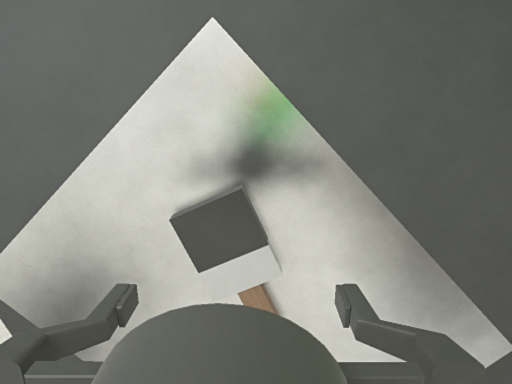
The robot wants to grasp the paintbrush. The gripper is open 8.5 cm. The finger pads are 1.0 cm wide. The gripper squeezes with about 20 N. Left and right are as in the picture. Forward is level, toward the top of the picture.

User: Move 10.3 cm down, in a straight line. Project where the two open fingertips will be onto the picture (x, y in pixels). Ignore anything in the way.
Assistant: (186, 212) and (304, 212)

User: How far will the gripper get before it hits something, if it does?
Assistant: About 9.1 cm
